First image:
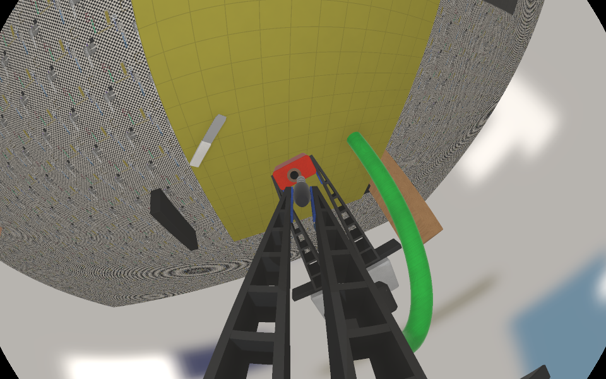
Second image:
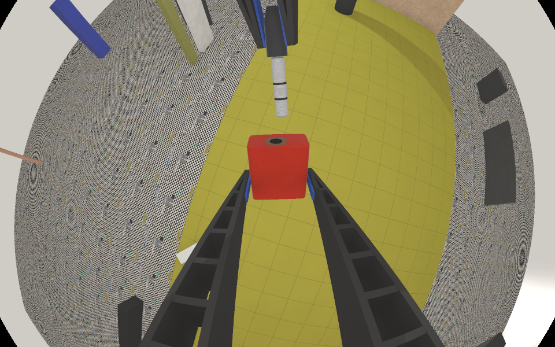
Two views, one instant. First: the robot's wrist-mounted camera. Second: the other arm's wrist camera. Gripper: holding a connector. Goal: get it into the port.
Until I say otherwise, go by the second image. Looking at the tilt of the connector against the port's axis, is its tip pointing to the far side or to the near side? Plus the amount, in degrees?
1° to the near side

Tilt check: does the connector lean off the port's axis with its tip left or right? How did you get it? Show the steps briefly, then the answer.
Tip at (282, 116)
50 mm back along its center line: (273, 16)
If it were straight, that would be at (280, 15)
The difference has a component of 7.2 px left
At about 2.25 px/mm, that's 7.2 / 2.25 = 3.2 mm
Its rear end leans asin(3.2 / 50) = 4° that way, so its tip points right
=> right

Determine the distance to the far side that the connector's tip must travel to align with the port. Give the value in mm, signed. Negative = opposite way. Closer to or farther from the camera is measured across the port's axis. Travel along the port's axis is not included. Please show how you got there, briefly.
Tip at (282, 116), port at (276, 141)
Gap along the axis ≈ 15.3 mm
Pushed straight in, it lands at (282, 143)
Its miss has a component of 2.2 px to the near side
Scale that way ≈ 0.79 px/mm
Offset = 2.2 / 0.79 = 2.8 mm
=> 2.8

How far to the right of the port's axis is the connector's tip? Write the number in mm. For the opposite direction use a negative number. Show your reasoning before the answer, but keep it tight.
Tip at (282, 116), port at (276, 141)
Gap along the axis ≈ 15.3 mm
Pushed straight in, it lands at (282, 143)
Its miss has a component of 6.5 px right
Scale that way ≈ 1.84 px/mm
Offset = 6.5 / 1.84 = 3.5 mm
=> 3.5

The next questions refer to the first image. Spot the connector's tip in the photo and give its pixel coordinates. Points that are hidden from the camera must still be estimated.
(301, 179)

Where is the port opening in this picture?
(294, 175)

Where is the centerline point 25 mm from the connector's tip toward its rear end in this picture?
(301, 187)

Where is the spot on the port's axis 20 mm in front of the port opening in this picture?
(295, 179)

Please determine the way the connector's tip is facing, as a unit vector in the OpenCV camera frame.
[-0.02, -0.24, 0.97]

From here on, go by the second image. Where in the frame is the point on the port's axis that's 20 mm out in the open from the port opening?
(275, 105)

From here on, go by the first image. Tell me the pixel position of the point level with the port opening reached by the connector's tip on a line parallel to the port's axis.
(299, 176)

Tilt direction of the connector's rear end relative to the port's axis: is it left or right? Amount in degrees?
4° left

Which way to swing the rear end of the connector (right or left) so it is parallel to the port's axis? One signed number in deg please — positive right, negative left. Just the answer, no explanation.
4
